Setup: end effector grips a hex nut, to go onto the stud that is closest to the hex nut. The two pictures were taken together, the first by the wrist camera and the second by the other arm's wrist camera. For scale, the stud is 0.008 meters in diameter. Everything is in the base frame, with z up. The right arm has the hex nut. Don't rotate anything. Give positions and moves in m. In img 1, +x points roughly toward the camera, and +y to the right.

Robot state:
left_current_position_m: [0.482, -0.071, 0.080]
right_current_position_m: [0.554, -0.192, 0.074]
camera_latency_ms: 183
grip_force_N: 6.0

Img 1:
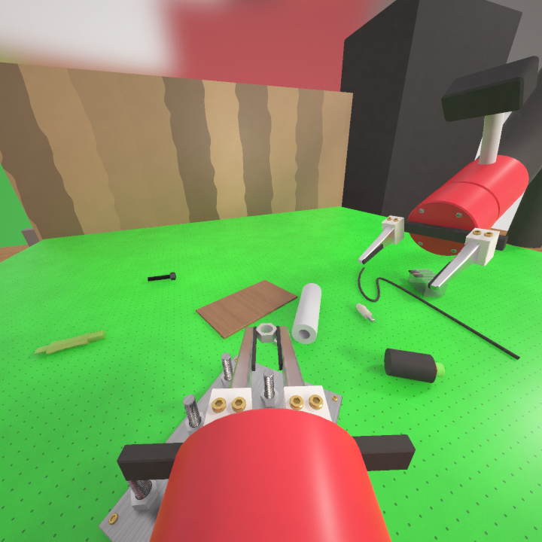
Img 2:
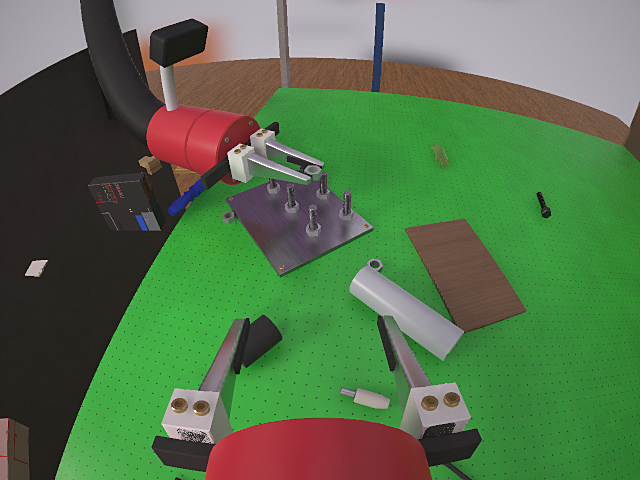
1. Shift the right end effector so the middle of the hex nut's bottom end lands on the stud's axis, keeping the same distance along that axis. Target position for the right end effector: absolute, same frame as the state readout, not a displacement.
[0.555, -0.192, 0.074]
